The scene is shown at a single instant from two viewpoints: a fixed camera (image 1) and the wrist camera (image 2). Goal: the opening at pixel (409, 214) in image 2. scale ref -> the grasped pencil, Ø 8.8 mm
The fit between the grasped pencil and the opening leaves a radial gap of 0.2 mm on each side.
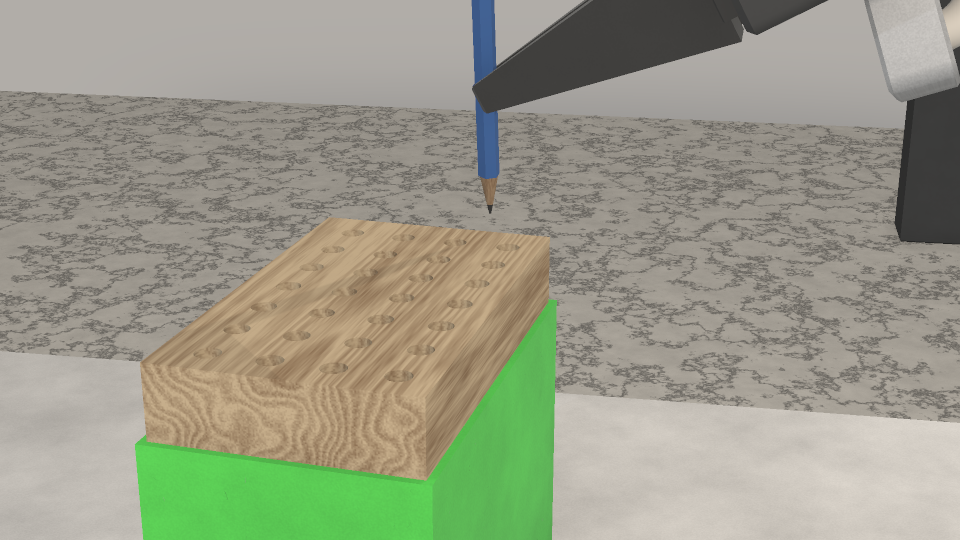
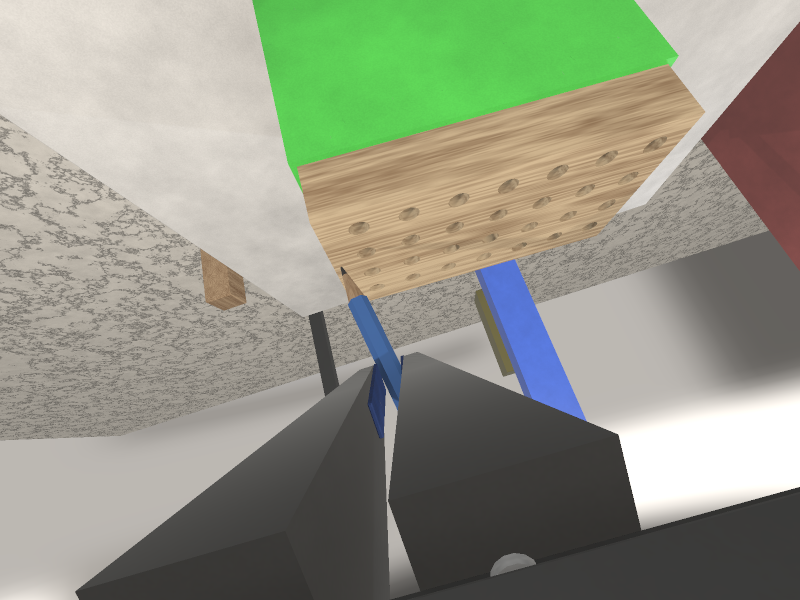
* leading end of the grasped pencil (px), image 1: (490, 213)
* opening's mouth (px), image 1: (492, 264)
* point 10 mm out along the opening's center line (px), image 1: (493, 240)
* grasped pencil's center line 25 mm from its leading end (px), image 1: (488, 157)
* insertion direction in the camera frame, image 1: [0.00, 0.94, 0.33]
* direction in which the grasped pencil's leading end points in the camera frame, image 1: [0.03, 0.87, 0.50]
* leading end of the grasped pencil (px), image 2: (341, 267)
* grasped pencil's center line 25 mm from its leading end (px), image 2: (364, 315)
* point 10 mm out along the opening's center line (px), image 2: (416, 234)
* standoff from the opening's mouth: 10 mm
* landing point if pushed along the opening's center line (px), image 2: (336, 248)
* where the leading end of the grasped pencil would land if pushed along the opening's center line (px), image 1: (490, 235)
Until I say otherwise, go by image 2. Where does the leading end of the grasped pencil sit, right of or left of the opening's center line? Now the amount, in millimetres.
34 mm left
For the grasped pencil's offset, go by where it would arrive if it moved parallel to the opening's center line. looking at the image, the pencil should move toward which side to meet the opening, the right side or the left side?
the right side
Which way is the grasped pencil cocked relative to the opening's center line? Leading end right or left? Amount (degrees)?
10 degrees left
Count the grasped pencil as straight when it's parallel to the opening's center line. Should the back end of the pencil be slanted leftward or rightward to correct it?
It should be slanted leftward.
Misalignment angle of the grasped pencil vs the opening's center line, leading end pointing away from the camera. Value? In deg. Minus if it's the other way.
1
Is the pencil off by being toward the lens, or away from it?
Away from the lens, 10 mm.
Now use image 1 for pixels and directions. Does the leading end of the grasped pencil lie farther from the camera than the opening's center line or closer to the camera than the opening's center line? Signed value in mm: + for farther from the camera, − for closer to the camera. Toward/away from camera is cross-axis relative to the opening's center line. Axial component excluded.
36
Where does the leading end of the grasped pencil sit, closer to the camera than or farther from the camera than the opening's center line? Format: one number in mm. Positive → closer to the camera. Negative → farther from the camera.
-36
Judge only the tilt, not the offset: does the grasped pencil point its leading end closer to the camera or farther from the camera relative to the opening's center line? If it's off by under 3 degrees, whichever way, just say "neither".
farther
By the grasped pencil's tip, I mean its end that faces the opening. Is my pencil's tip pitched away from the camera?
Yes.
